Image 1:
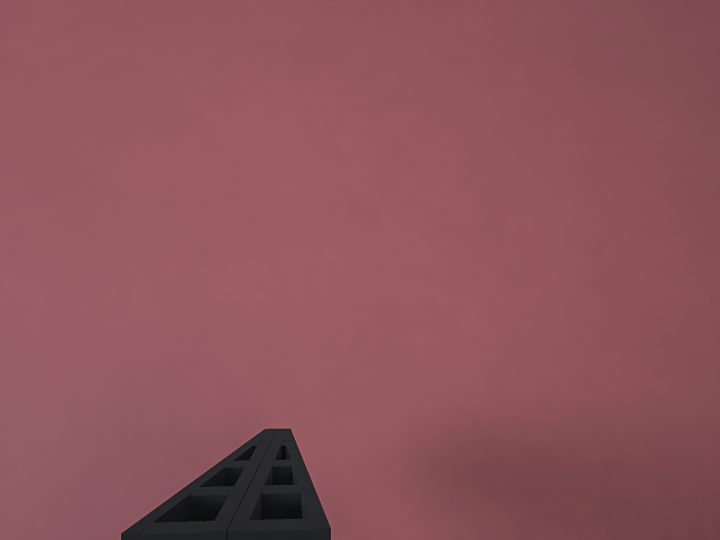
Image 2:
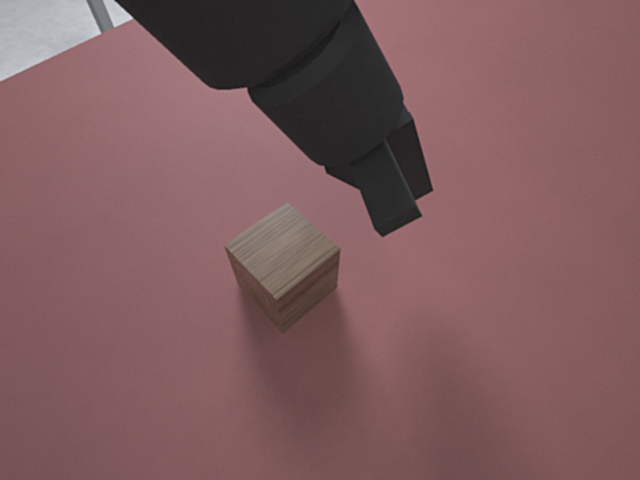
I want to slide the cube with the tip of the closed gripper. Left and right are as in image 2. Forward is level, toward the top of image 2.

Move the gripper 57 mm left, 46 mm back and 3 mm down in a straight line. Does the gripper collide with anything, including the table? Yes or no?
Yes
